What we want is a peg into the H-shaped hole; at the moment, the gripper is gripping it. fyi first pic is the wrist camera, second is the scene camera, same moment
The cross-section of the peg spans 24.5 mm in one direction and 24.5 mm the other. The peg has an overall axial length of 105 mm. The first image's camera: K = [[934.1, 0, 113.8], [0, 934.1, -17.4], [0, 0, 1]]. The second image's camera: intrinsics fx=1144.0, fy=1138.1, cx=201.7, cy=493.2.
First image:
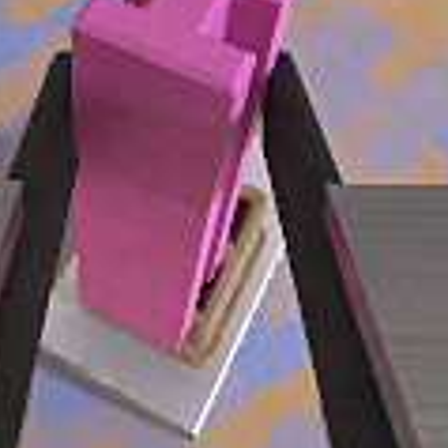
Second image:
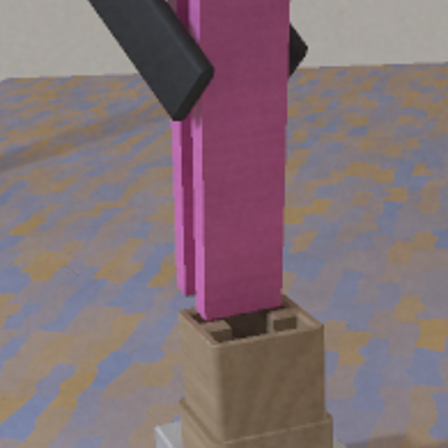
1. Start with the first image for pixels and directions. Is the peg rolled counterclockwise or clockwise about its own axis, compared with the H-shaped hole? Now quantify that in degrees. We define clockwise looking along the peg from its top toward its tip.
Counterclockwise, 2°
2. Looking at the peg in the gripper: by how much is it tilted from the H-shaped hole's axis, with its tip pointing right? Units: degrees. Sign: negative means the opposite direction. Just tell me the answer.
-4
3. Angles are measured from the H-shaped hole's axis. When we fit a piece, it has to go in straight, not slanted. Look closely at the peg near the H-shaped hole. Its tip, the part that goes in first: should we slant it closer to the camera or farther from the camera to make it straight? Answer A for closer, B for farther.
B
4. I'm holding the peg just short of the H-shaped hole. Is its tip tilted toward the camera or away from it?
Toward the camera.
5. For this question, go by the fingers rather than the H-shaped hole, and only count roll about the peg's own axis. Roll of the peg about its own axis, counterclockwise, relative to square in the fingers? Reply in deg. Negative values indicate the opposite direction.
-25
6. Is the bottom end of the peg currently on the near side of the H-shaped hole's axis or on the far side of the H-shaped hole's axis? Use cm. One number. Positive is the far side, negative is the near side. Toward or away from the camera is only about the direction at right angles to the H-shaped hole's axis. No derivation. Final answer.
-1.29
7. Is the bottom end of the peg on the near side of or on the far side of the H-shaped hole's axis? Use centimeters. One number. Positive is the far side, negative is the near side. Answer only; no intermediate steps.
-1.29
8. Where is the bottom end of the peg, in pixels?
(150, 279)
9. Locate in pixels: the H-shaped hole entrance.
(173, 224)
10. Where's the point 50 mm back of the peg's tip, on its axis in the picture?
(164, 175)
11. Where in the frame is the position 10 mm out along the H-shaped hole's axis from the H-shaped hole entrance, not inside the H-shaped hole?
(173, 211)
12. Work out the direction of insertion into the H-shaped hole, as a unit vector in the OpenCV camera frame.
[0.05, 0.52, 0.85]
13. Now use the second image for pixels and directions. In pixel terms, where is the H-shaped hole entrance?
(249, 317)
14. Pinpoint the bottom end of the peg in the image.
(228, 298)
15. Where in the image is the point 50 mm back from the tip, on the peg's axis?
(227, 138)
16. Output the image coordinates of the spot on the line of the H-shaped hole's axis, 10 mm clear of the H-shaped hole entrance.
(247, 285)
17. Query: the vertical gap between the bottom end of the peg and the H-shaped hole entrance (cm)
0.19 cm
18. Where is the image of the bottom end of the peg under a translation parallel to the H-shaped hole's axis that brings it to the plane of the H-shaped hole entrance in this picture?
(228, 304)
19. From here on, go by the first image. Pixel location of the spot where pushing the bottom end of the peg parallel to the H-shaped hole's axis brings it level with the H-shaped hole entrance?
(150, 281)
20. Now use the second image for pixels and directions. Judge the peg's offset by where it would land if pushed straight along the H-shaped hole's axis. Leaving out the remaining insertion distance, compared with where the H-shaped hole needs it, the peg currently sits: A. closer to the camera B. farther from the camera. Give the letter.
B
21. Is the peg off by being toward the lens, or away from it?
Away from the lens, 12.8 mm.
